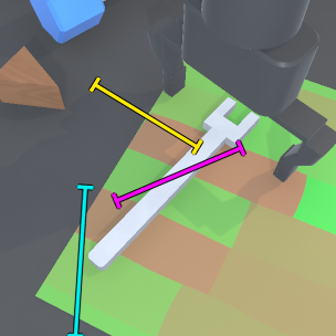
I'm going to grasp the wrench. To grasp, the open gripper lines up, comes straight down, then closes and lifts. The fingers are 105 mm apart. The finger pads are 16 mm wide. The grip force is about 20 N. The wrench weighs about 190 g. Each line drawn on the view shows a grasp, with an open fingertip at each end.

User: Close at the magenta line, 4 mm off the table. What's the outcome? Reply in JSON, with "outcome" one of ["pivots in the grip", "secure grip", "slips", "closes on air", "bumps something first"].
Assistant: {"outcome": "bumps something first"}
